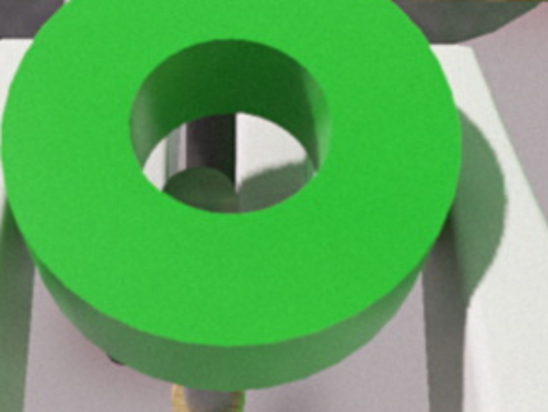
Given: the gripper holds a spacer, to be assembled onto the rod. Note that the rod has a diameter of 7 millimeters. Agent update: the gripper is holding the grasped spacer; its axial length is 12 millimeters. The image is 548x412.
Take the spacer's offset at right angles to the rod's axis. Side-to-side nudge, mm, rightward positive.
-3 mm

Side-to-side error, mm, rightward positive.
3 mm
